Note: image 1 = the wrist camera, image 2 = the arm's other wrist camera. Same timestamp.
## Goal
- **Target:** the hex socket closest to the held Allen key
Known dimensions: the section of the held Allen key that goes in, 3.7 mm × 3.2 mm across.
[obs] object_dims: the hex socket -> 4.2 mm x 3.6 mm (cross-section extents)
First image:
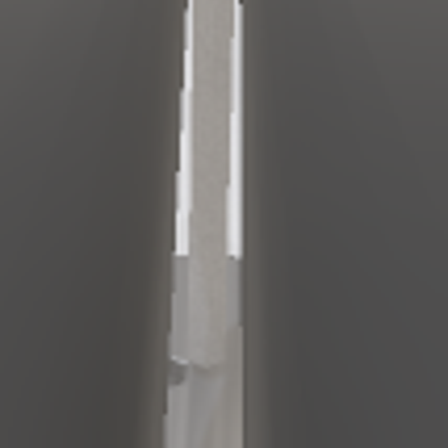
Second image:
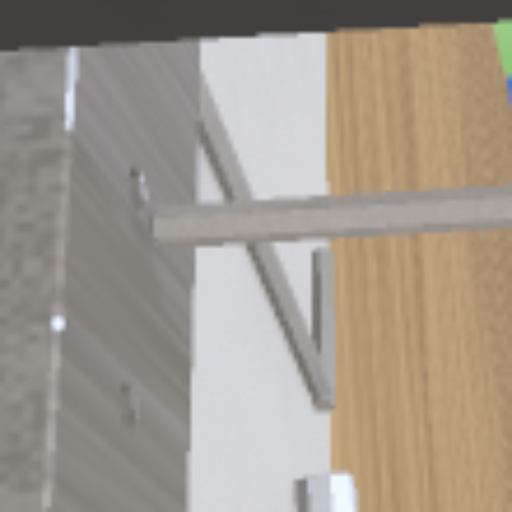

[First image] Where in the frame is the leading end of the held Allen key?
(205, 355)

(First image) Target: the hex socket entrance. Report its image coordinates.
(164, 370)

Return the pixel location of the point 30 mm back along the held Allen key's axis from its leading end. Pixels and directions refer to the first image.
(212, 46)

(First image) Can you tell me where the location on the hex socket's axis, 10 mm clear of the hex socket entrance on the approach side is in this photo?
(163, 274)

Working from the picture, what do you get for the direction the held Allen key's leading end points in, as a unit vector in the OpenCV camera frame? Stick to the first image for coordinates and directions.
[-0.01, 0.93, 0.36]

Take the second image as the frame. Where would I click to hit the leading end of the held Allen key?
(156, 227)

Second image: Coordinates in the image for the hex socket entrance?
(138, 189)

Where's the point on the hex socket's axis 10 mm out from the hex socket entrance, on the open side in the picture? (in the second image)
(256, 180)

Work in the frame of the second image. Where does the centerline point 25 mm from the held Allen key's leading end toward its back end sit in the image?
(454, 209)

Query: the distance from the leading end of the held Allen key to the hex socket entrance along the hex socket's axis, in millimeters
1.6 mm

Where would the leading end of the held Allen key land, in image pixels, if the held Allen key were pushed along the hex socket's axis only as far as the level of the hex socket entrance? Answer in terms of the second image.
(137, 229)

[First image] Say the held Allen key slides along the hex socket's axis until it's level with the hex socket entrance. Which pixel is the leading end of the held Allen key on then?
(205, 370)

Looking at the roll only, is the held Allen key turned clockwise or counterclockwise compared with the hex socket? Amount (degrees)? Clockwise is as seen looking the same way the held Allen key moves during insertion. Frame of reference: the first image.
Unclear from this view: probably between 17.0° clockwise and 17.0° counterclockwise. A closer look or another angle would help.

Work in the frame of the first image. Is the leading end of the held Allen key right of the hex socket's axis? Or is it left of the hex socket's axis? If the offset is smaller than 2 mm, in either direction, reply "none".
Right

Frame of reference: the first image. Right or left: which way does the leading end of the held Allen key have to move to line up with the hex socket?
Left
